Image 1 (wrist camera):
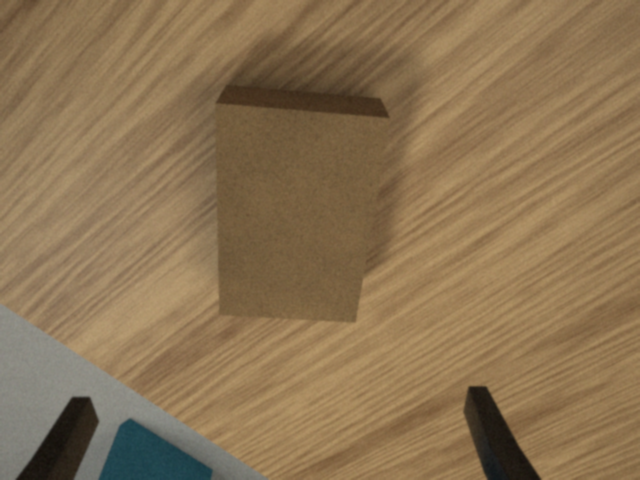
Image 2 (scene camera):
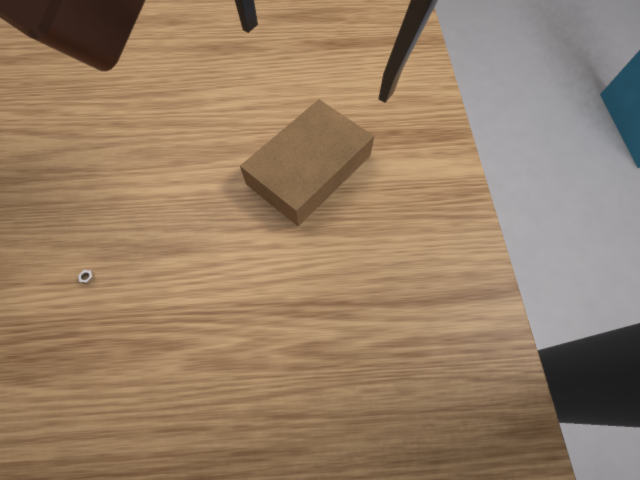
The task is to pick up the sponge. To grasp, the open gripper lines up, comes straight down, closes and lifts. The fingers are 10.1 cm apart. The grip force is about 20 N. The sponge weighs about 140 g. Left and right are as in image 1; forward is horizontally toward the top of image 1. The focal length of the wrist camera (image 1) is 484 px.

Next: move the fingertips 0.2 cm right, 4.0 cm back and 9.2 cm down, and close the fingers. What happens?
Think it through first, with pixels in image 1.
Open fingertips: (192, 308) and (403, 303)
Their height above the table: 2.0 cm
Way in: clear.
The fingers overlap it by 0.7 cm from their tips.
Width at the pads: 6.3 cm
Once gripped, the pads press on it head-on.
Weight: about 140 g
Center of mass: (295, 212), 4.7 cm horizontally from the middle of where it's gripped
The pads can hold that.
Answer: It's held firmly, and lifts cleanly.
